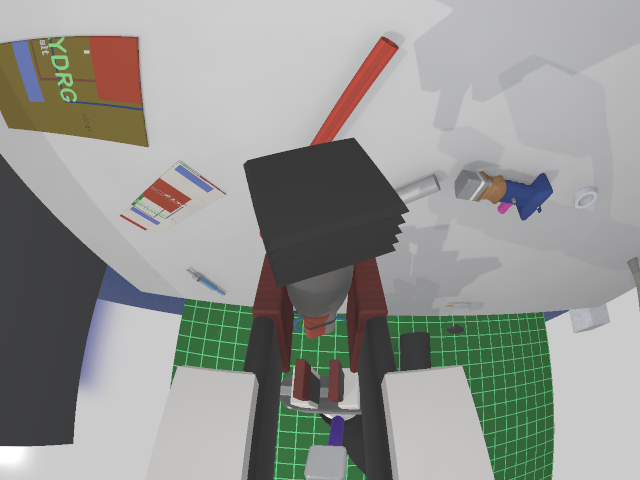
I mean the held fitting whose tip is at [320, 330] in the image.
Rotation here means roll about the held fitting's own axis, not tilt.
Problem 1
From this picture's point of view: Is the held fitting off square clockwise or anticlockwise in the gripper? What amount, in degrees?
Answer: 20 degrees anticlockwise

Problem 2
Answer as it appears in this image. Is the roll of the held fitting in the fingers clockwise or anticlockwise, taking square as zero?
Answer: Anticlockwise

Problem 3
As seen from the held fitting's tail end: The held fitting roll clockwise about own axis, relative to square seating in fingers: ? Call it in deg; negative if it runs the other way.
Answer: -20
